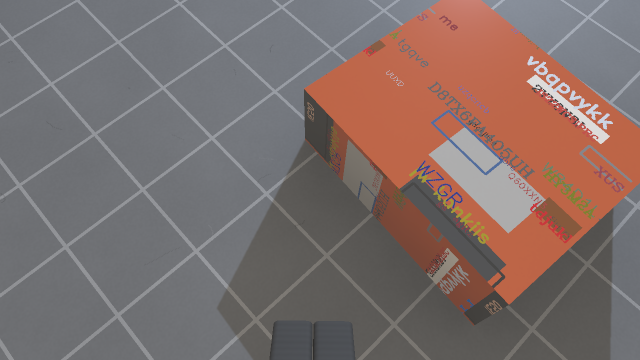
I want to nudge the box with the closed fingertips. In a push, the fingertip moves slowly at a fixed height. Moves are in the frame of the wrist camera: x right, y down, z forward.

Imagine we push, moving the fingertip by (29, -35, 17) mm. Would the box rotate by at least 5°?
No.
